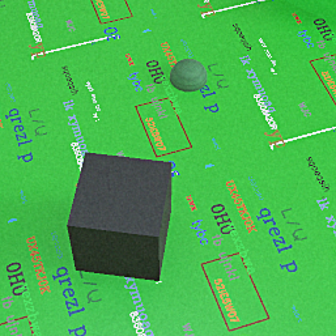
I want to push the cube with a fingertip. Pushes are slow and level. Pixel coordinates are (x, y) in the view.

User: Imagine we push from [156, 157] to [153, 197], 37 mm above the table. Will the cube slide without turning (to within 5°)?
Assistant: No.
